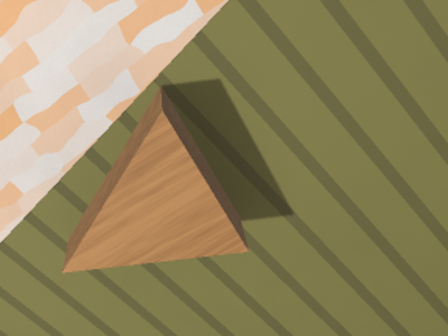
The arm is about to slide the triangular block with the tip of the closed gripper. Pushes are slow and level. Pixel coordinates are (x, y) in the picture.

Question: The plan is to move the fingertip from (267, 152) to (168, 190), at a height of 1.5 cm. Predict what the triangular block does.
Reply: It slides along with almost no turn.
